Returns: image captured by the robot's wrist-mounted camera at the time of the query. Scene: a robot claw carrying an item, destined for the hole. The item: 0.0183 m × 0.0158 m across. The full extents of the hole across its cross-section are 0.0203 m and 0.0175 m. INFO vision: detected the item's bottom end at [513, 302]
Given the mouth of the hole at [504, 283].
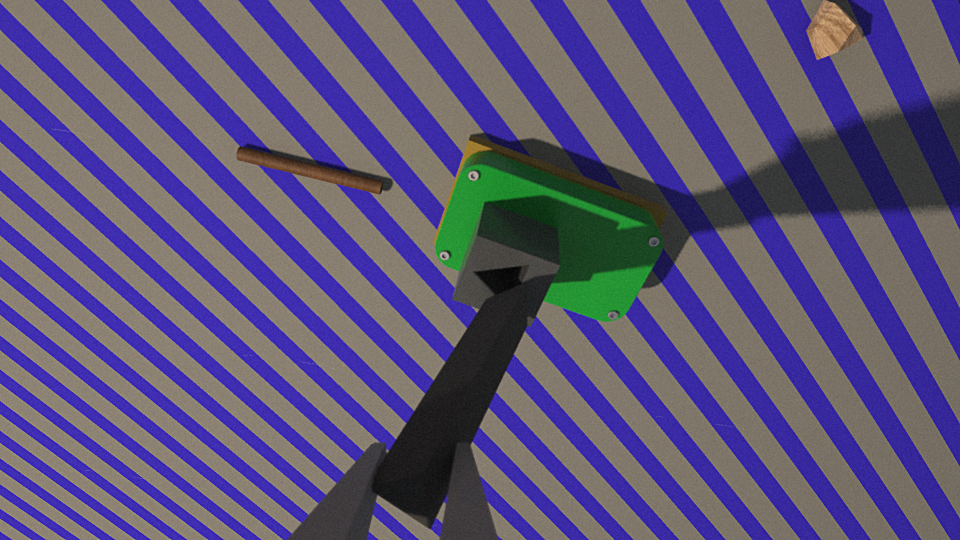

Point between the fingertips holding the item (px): [421, 448]
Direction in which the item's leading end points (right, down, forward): [0.31, -0.43, 0.84]
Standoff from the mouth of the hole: 2.3 mm
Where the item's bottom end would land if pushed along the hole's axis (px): [513, 299]
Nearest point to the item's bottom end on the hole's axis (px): [504, 286]
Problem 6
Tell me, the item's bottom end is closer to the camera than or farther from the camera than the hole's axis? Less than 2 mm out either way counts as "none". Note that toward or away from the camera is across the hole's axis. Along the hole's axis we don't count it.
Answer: Farther
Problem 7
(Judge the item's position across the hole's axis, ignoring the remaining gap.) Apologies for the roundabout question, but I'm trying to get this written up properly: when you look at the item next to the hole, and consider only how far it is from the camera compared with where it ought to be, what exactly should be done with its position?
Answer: Move it closer to the camera
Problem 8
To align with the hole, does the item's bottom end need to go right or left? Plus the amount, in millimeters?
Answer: Left, 3.8 mm
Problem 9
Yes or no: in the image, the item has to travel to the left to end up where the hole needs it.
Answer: Yes
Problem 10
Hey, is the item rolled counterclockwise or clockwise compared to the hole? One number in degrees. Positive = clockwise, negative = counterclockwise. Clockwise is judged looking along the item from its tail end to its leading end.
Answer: -22
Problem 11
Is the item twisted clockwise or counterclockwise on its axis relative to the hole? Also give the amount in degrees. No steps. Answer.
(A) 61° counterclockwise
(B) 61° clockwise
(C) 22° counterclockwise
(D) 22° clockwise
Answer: C
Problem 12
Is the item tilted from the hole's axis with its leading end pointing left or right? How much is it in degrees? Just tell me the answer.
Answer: Right, 13°
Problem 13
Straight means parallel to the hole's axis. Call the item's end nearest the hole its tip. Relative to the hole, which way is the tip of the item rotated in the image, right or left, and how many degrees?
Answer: Right, 13 degrees
